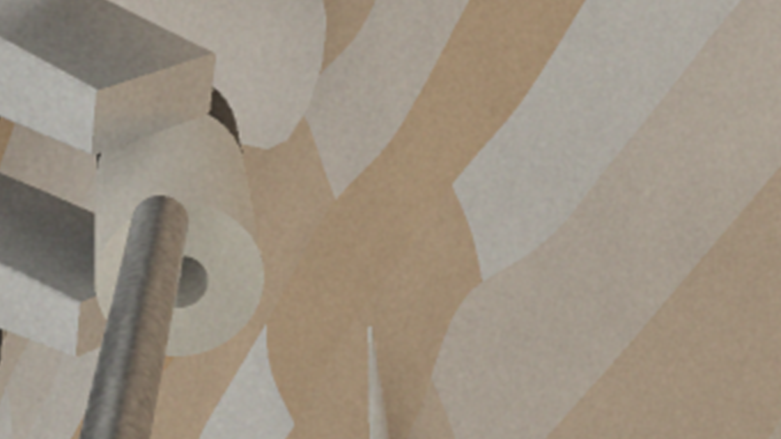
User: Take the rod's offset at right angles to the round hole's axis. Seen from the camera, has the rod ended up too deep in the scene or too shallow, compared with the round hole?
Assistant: Too shallow

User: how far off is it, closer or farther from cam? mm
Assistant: closer, 8.8 mm

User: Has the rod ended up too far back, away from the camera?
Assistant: No

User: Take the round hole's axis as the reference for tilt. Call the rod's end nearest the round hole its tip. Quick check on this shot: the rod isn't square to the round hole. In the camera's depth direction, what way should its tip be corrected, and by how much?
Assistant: Away from the camera, 3°

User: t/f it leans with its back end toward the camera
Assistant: false

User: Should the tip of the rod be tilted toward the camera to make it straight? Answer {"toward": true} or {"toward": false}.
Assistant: {"toward": false}

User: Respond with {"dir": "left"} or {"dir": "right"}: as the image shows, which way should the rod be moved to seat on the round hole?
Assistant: {"dir": "right"}

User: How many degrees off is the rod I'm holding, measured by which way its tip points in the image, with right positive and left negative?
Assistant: 8°

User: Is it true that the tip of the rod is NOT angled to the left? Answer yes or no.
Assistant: yes

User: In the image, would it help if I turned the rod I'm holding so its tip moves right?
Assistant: No
